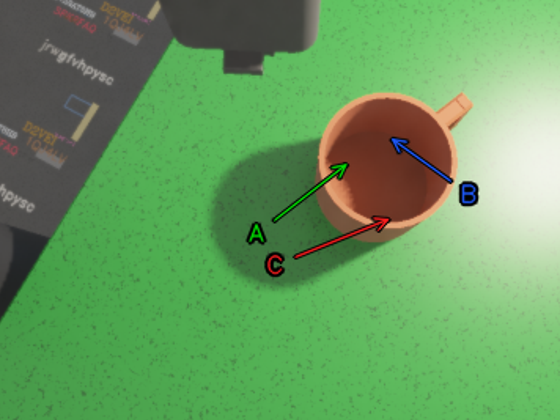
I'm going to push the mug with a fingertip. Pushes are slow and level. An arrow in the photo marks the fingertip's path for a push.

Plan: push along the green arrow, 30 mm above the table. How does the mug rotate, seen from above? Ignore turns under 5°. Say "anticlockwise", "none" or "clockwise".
clockwise
